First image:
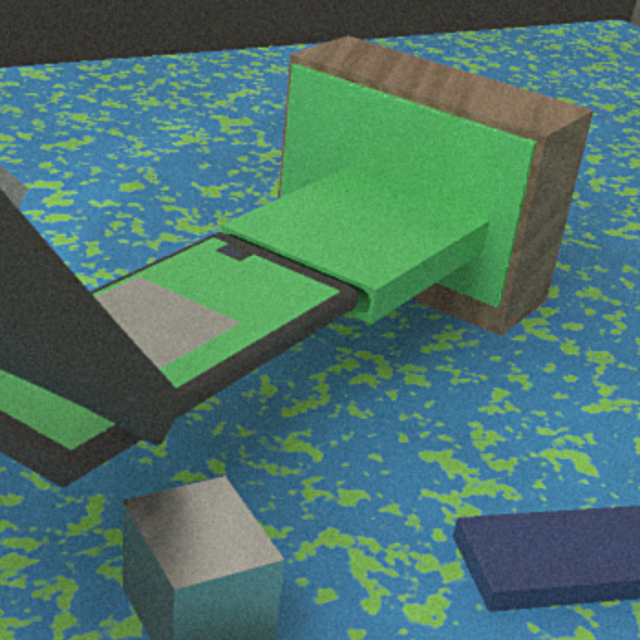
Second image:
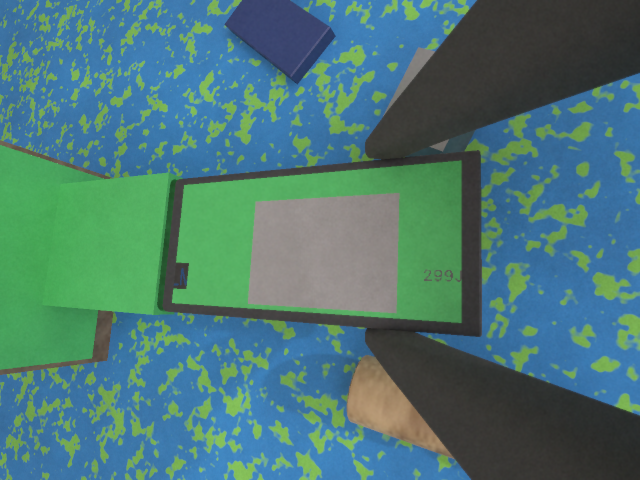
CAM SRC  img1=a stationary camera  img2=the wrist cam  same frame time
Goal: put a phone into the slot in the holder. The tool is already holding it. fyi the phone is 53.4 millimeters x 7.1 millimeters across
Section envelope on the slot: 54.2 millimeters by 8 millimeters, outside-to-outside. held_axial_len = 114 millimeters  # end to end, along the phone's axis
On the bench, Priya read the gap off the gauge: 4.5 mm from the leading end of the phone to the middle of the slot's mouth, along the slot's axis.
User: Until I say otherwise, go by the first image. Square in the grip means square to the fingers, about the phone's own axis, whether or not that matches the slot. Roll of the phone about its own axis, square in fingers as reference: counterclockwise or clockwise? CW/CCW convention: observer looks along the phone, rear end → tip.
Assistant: clockwise

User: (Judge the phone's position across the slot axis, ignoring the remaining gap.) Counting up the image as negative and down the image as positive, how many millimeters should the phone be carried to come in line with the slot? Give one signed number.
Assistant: +2.4 mm

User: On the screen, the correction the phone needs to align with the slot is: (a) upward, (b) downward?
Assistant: (b) downward

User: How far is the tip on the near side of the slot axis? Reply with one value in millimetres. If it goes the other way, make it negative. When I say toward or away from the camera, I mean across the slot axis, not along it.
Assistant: +1.4

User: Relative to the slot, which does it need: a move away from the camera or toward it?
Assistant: away

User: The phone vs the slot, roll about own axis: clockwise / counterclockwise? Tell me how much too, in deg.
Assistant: 0°
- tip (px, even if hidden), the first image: (284, 269)
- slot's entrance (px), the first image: (294, 273)
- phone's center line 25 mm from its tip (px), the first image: (230, 297)
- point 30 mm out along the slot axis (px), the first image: (230, 307)
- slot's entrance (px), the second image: (171, 243)
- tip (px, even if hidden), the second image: (175, 244)
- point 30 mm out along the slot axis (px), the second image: (231, 243)
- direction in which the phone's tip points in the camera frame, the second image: [-0.91, 0.01, 0.41]
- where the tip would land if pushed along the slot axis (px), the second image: (166, 244)
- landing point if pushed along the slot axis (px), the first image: (293, 264)
